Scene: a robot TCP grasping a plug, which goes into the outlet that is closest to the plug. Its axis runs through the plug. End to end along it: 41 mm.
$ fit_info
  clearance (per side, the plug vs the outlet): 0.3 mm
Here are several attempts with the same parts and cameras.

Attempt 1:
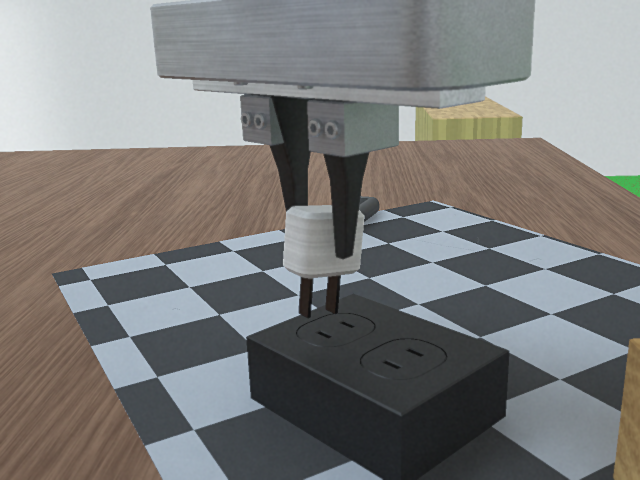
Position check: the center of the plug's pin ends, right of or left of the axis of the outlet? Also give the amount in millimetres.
Left, 6.8 mm
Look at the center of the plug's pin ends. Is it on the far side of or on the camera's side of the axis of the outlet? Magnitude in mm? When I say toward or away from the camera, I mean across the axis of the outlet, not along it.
Camera's side, 5.5 mm
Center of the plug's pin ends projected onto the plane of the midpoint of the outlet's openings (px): [318, 335]
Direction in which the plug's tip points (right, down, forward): [-0.07, 0.98, 0.20]

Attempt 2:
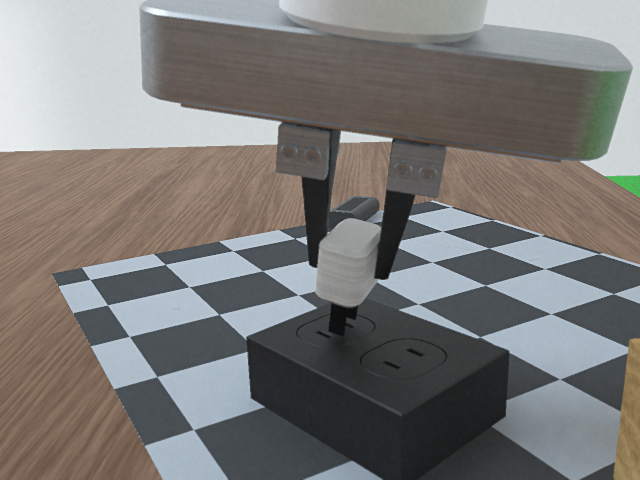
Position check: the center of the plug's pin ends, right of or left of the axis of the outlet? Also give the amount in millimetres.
Right, 2.6 mm
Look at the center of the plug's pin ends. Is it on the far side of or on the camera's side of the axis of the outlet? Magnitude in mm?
Far side, 0.2 mm
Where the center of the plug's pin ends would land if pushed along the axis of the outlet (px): [342, 328]
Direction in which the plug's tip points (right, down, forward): [-0.08, 0.88, 0.46]

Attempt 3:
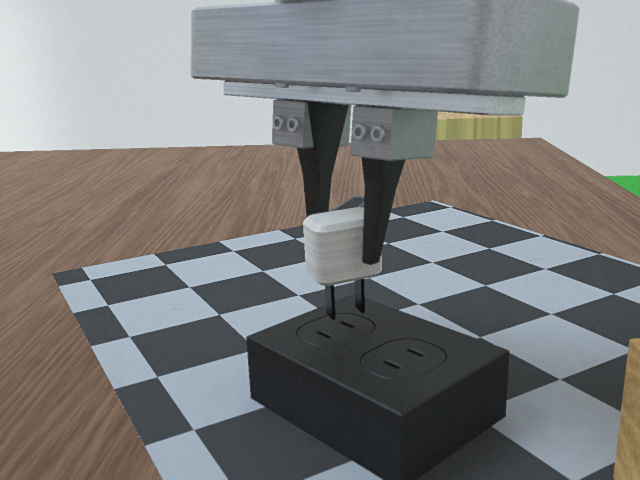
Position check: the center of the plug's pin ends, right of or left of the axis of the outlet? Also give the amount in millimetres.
Right, 4.0 mm
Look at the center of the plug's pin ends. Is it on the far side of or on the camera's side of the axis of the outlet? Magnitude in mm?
Far side, 3.7 mm
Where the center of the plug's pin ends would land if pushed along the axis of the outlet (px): [345, 324]
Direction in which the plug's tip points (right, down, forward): [0.05, 0.94, 0.34]

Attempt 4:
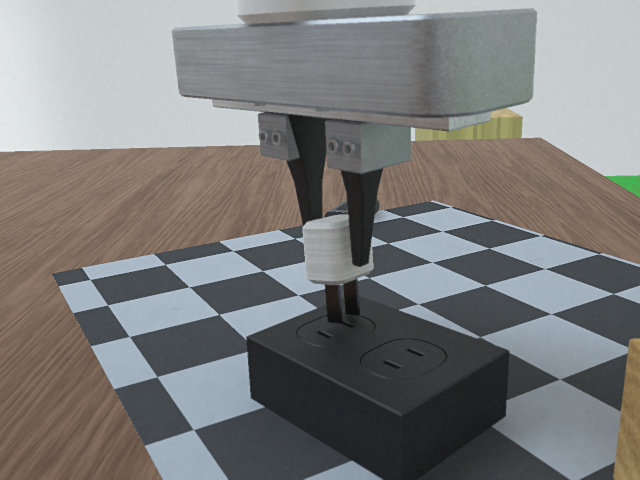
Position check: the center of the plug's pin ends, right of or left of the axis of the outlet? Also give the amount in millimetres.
Right, 3.4 mm
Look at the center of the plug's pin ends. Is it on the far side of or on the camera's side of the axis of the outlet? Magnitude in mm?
Far side, 7.0 mm
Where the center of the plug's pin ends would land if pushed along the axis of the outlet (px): [344, 321]
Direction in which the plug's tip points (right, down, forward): [0.08, 0.99, 0.15]

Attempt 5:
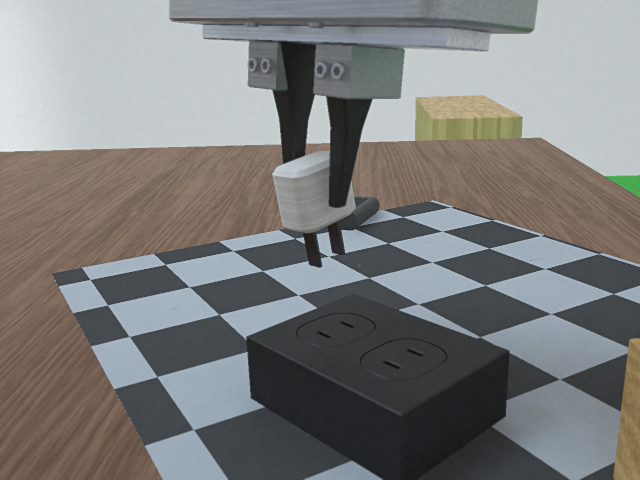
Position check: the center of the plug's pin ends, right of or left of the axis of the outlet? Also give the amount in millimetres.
Left, 2.5 mm
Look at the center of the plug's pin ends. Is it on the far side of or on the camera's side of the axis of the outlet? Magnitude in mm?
Far side, 7.6 mm
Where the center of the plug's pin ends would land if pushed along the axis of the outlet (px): [329, 321]
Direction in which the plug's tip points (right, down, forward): [0.17, 0.92, 0.35]

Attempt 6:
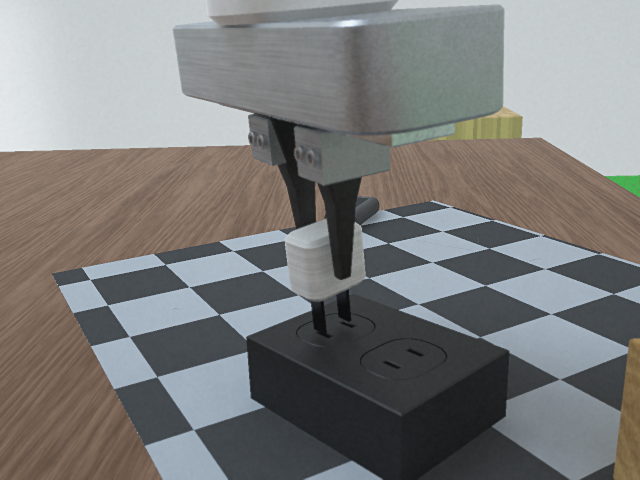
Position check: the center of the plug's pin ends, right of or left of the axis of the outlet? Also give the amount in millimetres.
Left, 1.2 mm
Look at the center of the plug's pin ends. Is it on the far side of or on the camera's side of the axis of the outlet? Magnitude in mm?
Camera's side, 1.1 mm
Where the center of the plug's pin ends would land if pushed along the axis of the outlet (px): [333, 330]
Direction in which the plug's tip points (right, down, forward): [0.10, 0.93, 0.36]

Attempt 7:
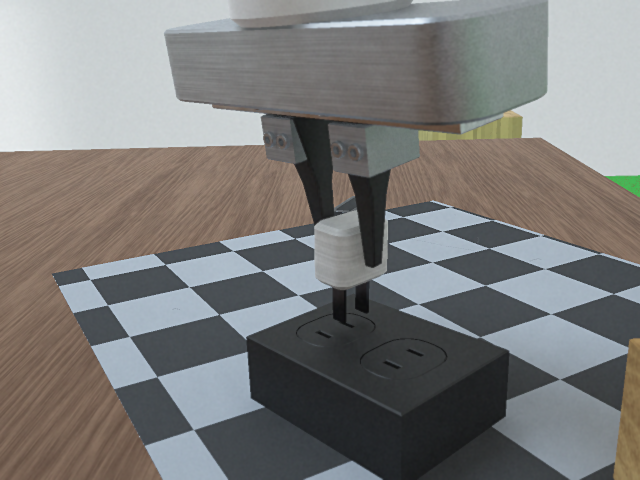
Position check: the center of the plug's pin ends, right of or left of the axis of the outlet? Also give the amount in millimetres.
Right, 6.1 mm
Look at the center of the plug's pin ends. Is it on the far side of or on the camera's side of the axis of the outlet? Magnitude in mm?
Far side, 6.0 mm
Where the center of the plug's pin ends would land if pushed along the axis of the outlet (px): [351, 322]
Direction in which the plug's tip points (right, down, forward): [0.01, 0.94, 0.34]

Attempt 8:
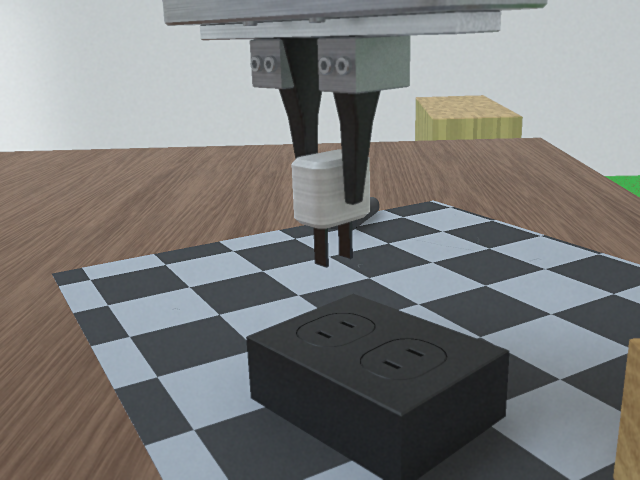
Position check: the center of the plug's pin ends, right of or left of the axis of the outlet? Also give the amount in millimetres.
0.0 mm
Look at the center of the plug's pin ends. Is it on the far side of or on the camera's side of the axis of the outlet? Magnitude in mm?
0.0 mm
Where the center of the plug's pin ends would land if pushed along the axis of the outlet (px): [336, 329]
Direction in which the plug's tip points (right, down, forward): [0.04, 0.95, 0.30]
